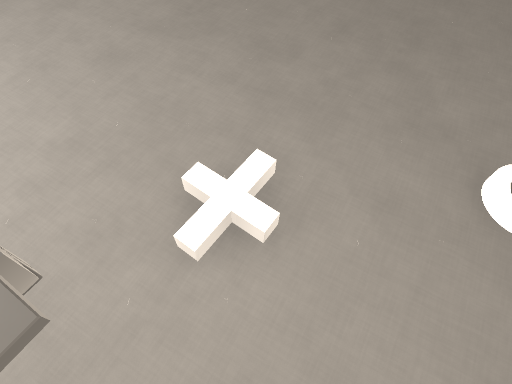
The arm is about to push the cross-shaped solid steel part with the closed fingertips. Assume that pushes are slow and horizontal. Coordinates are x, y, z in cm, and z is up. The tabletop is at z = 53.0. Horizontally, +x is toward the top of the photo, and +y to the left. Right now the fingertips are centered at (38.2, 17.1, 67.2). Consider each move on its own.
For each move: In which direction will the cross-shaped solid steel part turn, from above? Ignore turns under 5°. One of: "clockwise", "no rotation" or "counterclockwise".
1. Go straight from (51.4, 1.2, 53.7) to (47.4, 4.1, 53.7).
clockwise
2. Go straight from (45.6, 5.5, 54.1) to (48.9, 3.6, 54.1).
counterclockwise
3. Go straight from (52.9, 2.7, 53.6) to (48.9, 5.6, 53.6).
clockwise
